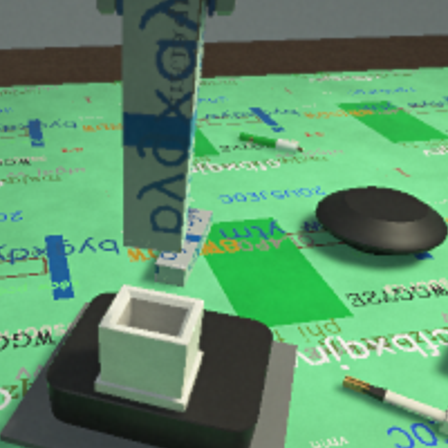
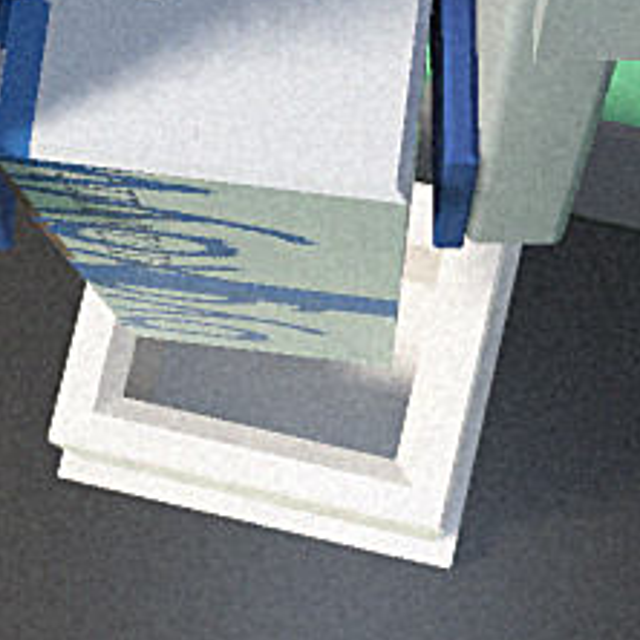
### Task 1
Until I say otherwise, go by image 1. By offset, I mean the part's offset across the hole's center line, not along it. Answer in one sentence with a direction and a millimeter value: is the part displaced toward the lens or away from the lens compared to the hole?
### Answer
It is displaced 1.0 mm toward the lens.
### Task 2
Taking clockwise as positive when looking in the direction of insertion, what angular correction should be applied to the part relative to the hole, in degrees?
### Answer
6°
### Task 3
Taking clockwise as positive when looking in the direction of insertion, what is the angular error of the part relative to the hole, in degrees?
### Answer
-6°
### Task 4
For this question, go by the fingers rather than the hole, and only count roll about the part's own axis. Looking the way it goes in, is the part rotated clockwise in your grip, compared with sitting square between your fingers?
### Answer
Yes
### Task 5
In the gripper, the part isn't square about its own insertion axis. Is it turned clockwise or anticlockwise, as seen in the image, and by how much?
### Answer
clockwise, 7°
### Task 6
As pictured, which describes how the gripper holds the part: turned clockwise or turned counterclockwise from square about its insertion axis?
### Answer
It's held turned clockwise from square.
